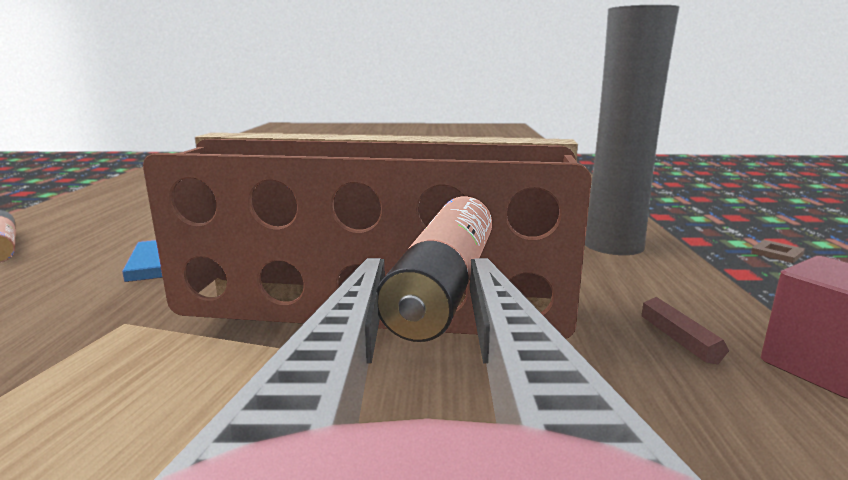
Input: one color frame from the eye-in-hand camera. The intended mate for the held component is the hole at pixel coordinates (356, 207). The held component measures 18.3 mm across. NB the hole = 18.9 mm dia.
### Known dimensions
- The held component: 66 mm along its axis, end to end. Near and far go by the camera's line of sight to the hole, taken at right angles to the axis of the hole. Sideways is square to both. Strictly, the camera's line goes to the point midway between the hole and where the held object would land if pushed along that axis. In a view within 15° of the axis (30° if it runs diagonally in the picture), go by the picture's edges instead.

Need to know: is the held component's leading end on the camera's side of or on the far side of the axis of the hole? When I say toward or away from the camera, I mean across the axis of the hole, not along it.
camera's side
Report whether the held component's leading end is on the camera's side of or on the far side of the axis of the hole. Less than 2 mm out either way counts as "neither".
camera's side
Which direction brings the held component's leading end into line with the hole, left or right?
left
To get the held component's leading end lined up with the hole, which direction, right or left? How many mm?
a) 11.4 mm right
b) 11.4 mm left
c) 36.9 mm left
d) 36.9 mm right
c
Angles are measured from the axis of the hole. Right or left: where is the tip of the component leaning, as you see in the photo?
right
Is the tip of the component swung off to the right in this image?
Yes.
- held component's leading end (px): (465, 222)
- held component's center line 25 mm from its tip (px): (450, 246)
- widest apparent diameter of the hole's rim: 50 px
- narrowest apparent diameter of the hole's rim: 46 px
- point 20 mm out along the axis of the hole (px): (341, 223)
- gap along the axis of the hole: 15.7 mm
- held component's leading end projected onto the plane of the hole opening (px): (467, 209)
